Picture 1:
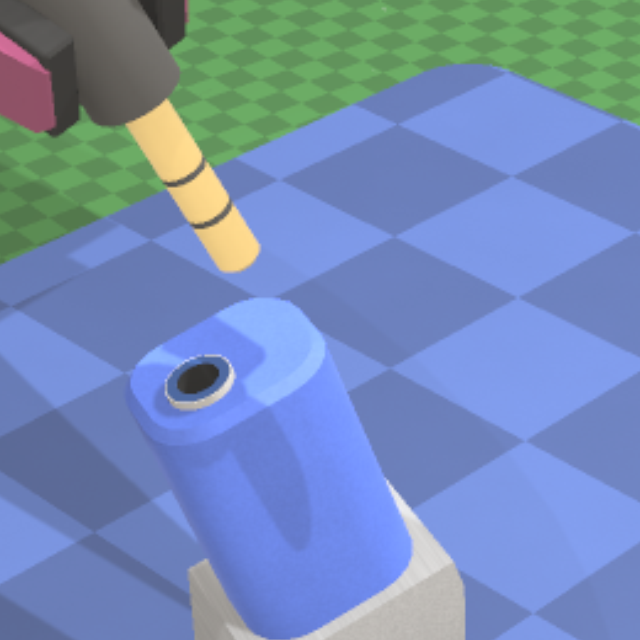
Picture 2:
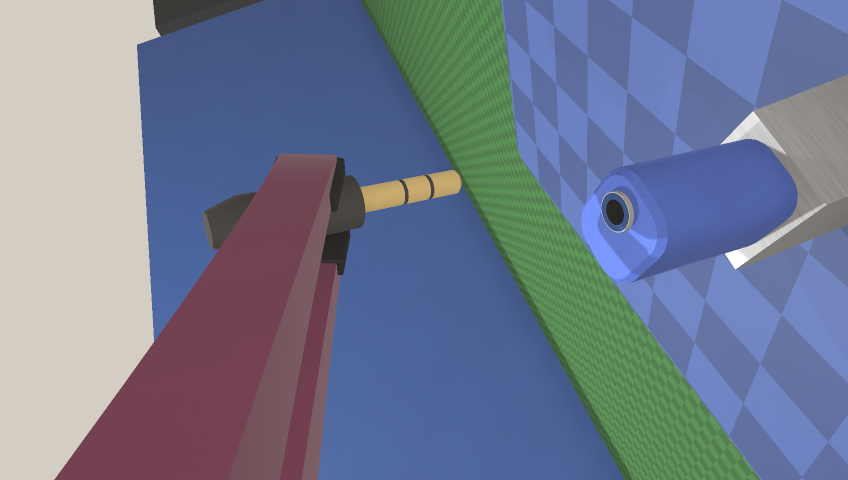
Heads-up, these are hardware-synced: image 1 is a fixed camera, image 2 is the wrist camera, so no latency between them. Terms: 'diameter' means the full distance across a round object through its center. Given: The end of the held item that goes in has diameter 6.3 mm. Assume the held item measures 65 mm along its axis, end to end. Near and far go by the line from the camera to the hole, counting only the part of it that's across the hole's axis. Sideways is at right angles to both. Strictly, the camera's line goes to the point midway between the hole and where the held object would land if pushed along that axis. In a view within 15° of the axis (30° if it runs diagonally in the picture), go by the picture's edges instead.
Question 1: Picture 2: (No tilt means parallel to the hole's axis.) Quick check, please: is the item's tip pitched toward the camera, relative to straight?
No
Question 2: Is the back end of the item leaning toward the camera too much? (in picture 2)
Yes
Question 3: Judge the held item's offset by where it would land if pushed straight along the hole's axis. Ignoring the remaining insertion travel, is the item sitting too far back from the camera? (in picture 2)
Yes.
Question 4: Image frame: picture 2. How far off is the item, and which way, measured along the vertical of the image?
17 mm toward the top
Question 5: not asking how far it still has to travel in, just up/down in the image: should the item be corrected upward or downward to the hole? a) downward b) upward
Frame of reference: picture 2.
a
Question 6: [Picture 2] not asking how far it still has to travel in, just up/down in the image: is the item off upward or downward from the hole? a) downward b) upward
b
